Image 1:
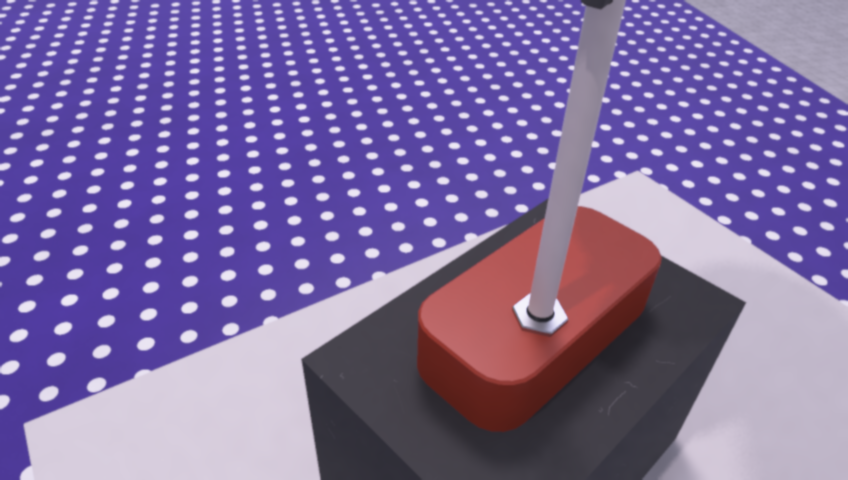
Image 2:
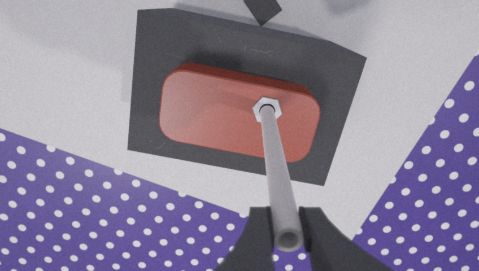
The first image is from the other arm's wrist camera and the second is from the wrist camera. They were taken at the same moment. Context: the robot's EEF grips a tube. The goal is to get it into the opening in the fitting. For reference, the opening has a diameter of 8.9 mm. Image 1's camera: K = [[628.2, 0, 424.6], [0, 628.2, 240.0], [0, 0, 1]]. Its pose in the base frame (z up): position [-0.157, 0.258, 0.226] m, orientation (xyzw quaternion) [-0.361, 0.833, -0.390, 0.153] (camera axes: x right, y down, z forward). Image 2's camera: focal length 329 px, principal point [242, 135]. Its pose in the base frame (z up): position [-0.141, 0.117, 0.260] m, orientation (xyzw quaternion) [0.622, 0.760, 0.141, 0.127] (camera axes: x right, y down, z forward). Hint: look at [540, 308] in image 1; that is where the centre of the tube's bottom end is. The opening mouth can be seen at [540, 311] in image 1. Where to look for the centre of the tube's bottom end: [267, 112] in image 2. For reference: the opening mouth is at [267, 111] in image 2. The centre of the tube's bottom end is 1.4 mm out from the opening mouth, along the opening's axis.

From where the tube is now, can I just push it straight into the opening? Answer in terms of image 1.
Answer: Yes. It's lined up and straight, so push it straight in.
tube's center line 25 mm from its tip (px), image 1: [553, 246]
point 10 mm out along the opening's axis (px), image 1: [545, 288]
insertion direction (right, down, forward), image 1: [-0.03, 0.76, 0.65]
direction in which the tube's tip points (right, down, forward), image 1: [-0.03, 0.76, 0.65]
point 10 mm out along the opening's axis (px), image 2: [268, 116]
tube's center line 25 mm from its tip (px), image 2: [269, 128]
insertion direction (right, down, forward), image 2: [0.02, -0.37, 0.93]
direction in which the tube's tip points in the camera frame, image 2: [0.02, -0.37, 0.93]
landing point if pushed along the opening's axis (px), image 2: [267, 111]
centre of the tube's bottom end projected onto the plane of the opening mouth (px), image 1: [540, 311]
